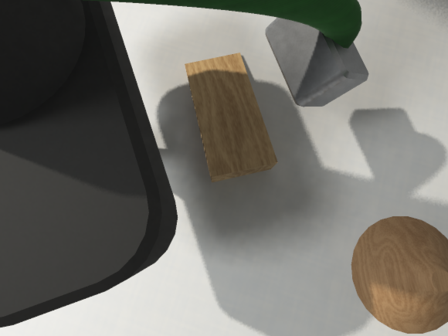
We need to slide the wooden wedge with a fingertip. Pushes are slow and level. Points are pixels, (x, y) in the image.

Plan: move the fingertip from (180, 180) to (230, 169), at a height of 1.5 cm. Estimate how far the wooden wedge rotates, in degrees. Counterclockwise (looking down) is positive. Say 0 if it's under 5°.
18
